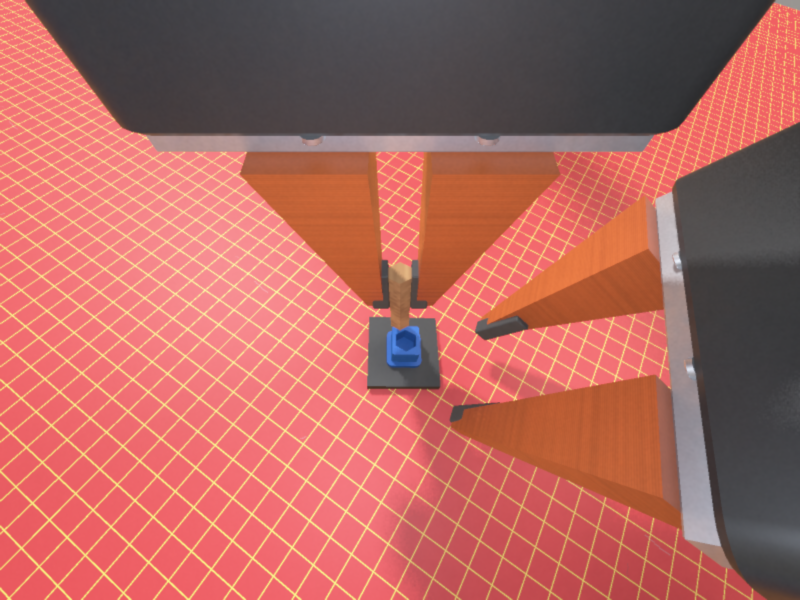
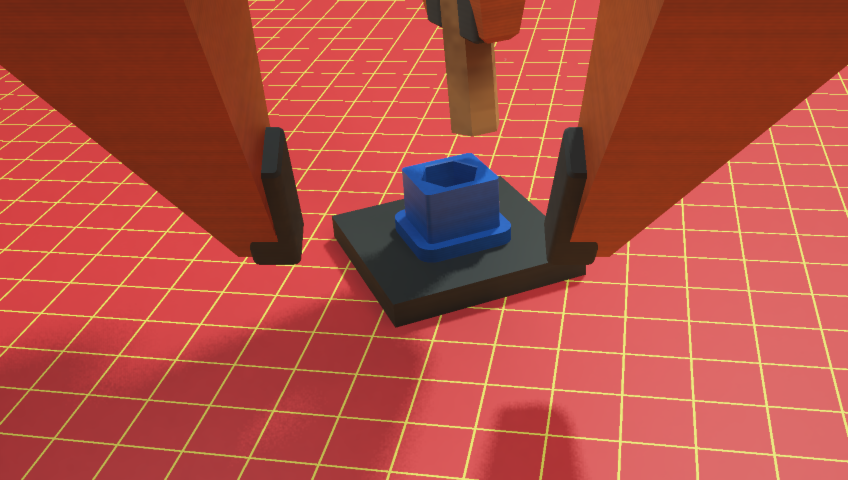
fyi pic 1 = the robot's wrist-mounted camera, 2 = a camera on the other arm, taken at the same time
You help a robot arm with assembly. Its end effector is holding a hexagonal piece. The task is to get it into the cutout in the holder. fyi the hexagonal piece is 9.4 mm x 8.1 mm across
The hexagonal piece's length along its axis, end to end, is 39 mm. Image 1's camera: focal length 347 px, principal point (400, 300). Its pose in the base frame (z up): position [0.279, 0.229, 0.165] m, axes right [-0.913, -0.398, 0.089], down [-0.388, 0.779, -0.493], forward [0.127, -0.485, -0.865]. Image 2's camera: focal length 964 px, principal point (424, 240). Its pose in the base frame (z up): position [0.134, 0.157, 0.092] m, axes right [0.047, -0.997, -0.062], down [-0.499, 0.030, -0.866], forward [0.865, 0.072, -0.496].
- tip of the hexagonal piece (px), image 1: (400, 320)
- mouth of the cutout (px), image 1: (405, 340)
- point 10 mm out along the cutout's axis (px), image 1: (408, 331)
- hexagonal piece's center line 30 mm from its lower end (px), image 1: (400, 286)
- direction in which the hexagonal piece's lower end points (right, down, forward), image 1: [0.00, 0.49, 0.87]
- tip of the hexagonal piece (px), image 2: (475, 127)
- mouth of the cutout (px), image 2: (449, 173)
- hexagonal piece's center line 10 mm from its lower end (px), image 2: (471, 73)
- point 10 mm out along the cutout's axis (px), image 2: (446, 121)
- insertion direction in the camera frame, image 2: [0.06, 0.87, 0.50]
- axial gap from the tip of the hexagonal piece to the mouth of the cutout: 6.1 mm
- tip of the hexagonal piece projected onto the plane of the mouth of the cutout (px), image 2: (476, 158)
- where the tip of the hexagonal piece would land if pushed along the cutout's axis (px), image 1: (398, 326)
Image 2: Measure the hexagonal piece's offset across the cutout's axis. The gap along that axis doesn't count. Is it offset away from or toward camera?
Away
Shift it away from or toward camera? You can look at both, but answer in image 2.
Toward
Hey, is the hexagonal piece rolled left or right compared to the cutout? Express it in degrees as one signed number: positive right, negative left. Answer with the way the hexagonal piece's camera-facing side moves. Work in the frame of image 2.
-1
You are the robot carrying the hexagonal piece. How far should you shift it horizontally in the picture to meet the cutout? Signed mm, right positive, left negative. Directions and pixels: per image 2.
-5.1 mm
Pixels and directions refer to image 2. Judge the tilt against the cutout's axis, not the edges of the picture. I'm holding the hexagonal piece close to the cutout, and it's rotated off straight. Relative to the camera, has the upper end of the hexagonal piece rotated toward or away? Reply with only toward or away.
away
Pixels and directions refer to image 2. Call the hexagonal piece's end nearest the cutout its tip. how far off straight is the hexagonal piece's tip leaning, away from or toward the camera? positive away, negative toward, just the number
-5°
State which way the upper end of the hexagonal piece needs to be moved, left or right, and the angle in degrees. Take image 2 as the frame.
Right, 2 degrees
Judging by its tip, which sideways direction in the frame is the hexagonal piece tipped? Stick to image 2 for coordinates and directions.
Right
